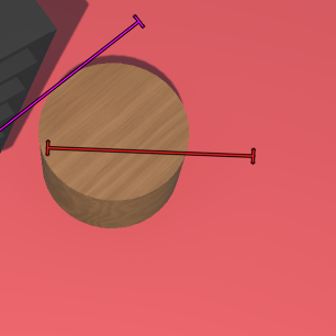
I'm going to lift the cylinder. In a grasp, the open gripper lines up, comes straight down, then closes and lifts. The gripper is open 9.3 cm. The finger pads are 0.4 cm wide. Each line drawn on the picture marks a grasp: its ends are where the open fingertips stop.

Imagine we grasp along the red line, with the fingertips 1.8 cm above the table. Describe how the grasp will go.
A finger hits the cylinder on the way in.
